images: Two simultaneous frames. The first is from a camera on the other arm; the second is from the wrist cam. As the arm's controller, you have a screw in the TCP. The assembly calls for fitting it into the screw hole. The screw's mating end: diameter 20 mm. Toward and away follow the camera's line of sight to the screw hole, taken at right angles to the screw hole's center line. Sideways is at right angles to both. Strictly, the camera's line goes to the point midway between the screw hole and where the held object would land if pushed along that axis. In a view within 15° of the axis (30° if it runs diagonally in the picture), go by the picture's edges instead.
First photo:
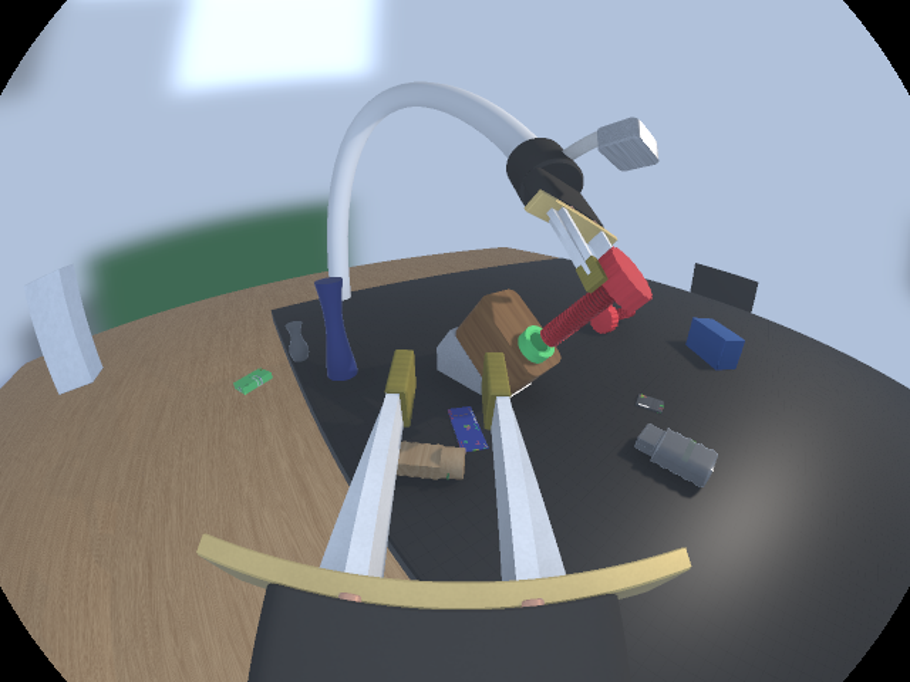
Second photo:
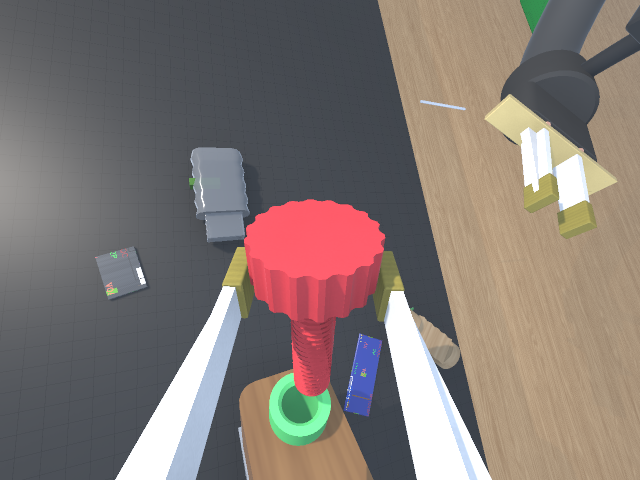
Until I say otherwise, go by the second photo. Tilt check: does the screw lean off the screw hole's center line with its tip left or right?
right
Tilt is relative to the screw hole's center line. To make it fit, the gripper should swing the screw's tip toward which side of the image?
Left
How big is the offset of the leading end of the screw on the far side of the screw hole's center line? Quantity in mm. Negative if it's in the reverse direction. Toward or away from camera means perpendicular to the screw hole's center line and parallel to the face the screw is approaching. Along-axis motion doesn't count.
6.1
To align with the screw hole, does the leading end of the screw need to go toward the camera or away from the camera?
toward
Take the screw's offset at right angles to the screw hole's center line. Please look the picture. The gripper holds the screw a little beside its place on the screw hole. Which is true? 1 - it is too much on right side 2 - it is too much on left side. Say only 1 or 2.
1
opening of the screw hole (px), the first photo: (540, 341)
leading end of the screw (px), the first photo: (547, 338)
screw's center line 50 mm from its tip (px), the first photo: (589, 306)
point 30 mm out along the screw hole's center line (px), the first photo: (561, 323)
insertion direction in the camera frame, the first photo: [-0.42, 0.51, 0.75]
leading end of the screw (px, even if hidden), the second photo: (311, 378)
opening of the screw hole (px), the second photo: (300, 401)
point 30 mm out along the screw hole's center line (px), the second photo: (305, 371)
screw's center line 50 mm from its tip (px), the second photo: (313, 318)
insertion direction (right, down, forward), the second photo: [-0.12, 0.81, 0.58]
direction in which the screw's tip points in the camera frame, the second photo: [-0.03, 0.81, 0.58]
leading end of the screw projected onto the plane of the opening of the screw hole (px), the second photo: (309, 391)
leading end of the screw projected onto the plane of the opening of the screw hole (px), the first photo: (538, 346)
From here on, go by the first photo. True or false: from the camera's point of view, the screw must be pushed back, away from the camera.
True
